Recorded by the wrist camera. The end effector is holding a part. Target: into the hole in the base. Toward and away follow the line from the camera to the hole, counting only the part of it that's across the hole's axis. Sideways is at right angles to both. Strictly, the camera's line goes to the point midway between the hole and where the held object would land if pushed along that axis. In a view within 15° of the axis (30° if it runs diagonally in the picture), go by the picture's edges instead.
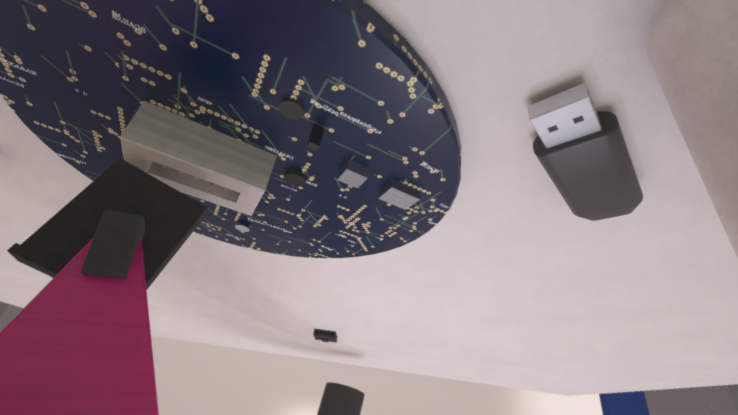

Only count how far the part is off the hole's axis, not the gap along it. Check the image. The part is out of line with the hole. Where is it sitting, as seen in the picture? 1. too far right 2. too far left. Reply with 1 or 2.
2
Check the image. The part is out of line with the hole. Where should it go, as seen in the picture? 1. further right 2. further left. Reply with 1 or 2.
1
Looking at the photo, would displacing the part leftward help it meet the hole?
No
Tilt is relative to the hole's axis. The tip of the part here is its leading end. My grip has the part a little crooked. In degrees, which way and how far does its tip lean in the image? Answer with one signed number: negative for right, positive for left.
-13°
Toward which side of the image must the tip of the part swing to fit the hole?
Left
